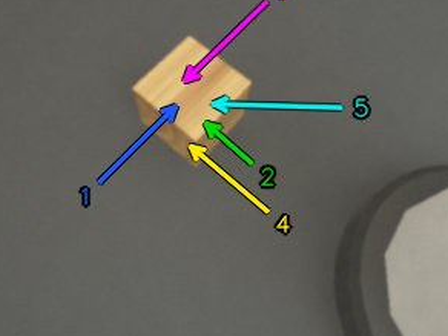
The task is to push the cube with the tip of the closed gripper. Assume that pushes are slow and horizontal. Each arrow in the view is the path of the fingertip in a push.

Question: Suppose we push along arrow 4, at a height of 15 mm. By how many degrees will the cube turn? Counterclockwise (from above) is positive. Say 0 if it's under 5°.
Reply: -21
